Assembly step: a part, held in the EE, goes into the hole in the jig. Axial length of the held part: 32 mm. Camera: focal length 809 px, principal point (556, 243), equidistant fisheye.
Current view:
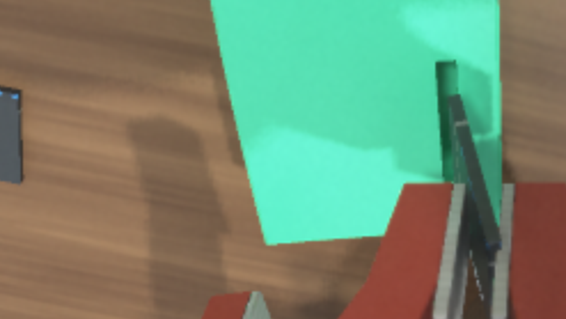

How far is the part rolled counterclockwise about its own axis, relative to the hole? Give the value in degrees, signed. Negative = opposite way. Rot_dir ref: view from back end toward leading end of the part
1

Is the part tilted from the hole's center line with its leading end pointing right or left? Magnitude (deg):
7° left

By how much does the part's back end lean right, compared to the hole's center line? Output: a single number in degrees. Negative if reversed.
7

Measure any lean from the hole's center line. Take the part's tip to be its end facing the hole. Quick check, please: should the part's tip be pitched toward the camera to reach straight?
No

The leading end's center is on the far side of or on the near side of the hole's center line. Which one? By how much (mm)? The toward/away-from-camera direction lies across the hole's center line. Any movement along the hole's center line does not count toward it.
1.5 mm to the far side

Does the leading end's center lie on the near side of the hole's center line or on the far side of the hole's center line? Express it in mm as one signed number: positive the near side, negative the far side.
-1.5

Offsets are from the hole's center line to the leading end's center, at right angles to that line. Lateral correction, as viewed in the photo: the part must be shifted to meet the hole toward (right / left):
Left

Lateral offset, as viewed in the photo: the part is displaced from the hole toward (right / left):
Right
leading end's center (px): (457, 146)
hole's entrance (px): (449, 124)
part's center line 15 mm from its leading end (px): (473, 209)
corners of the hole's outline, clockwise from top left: (434, 61), (456, 60), (462, 181), (443, 183)
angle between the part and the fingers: 19°
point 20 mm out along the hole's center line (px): (454, 190)
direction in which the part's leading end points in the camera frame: [-0.26, -0.76, 0.60]
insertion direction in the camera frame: [-0.15, -0.64, 0.75]
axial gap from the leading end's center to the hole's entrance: 4.9 mm
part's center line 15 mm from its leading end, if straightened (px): (461, 197)
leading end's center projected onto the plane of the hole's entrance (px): (455, 131)
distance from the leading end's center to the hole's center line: 1.9 mm
